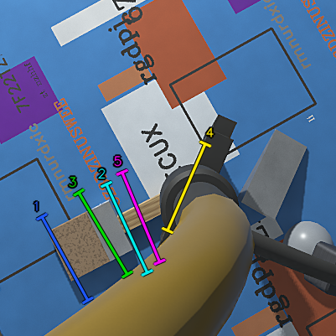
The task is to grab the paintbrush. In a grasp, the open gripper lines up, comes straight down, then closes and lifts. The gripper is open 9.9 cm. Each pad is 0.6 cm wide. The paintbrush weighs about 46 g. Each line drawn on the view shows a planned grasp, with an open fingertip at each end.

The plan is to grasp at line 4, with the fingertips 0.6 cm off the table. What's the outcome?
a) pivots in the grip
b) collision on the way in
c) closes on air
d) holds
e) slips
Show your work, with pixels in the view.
Open fingertips: [167, 230] and [205, 143]
Way in: clear.
The fingers overlap it by 0.6 cm from their tips.
They meet a corner or a slope.
That's too steep for friction to hold.
Answer: e
